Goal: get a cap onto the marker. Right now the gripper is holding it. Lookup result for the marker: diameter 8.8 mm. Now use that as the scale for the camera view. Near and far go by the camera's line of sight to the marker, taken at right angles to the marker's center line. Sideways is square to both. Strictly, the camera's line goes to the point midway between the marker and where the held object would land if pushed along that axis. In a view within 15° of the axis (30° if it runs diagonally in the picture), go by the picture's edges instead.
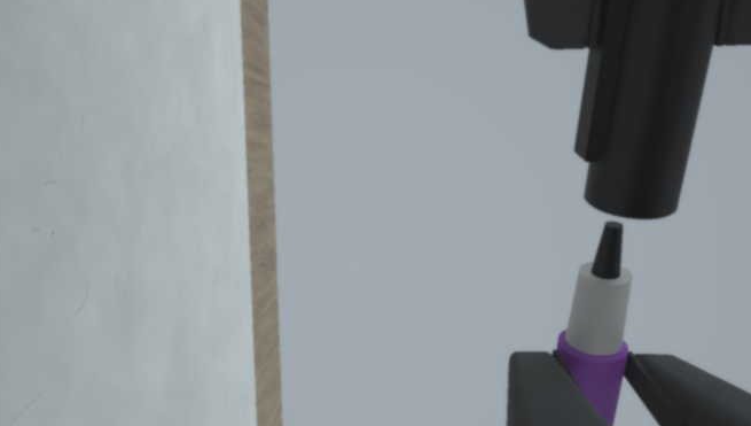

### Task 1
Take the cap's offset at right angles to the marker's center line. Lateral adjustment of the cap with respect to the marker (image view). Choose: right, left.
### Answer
Left

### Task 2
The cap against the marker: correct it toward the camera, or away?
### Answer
away

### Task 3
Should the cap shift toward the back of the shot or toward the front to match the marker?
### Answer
Toward the back
